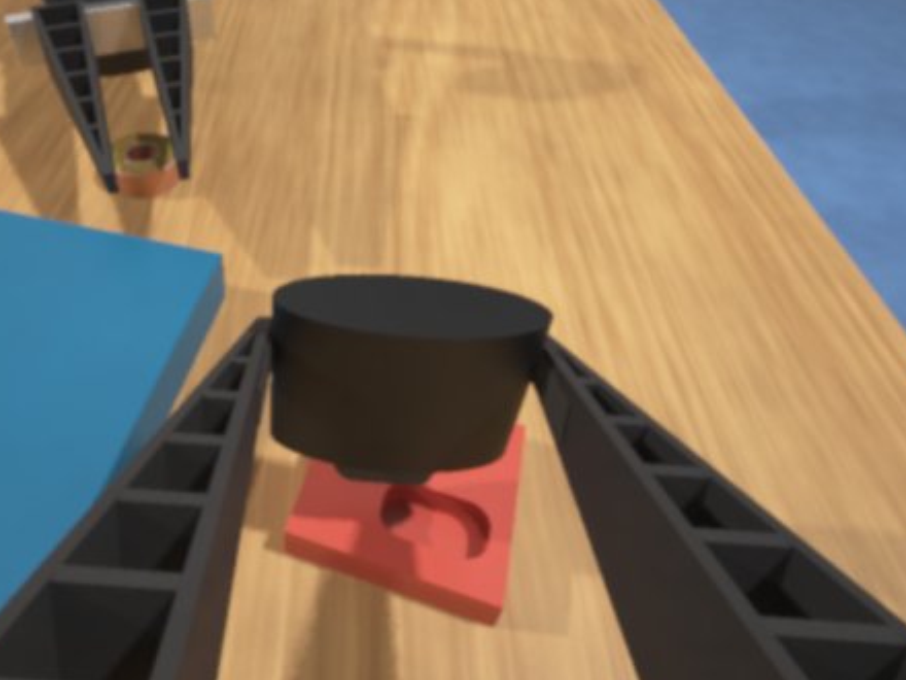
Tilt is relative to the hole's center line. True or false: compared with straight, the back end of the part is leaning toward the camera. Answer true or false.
false

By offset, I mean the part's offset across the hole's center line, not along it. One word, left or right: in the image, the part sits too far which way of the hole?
left

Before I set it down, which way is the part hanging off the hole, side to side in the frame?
Left

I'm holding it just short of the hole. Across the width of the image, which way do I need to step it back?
To the right.

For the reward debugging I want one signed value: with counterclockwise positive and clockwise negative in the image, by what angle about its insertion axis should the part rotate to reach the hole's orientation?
-15°

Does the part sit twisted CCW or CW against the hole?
It sits twisted 15° CCW.
